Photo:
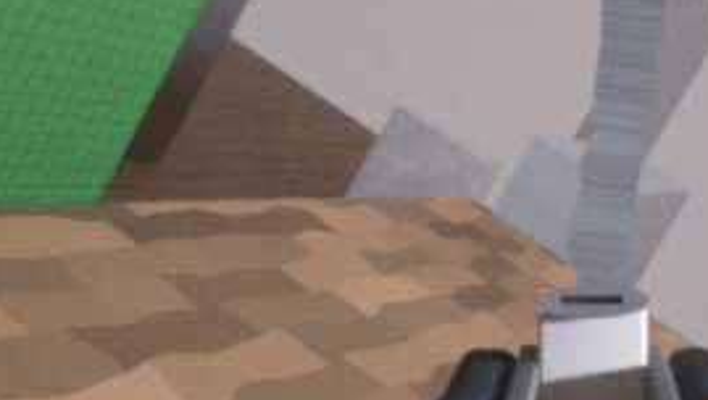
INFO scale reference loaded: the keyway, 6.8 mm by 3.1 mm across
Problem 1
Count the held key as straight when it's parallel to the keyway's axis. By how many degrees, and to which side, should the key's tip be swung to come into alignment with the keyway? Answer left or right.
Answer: 8 degrees, right
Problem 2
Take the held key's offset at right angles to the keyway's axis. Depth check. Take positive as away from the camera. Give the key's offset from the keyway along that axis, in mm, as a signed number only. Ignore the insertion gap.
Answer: -8.7
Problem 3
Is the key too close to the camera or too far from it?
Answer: Too close
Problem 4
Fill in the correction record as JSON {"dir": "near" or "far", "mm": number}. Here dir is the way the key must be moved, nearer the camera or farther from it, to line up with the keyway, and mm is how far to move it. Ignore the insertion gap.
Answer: {"dir": "far", "mm": 8.7}
